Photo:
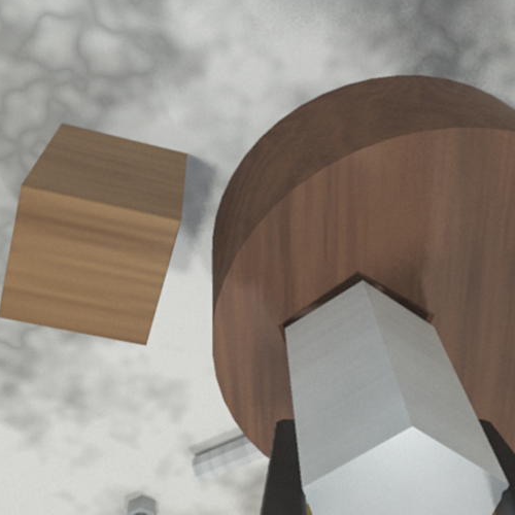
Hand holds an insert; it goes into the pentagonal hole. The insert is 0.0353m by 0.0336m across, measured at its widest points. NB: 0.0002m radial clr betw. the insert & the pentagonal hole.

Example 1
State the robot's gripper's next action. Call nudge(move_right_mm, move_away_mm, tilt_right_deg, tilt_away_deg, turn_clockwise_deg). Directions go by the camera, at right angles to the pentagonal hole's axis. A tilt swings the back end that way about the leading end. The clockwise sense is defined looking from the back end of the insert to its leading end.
nudge(0.0, 0.0, 2, 3, -2)
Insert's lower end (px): (358, 348)
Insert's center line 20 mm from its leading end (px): (374, 408)
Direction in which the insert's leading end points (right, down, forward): [-0.02, -0.33, 0.94]
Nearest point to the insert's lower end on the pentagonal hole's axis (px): (358, 348)
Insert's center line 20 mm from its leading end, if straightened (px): (378, 410)
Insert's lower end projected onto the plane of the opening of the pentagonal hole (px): (355, 341)
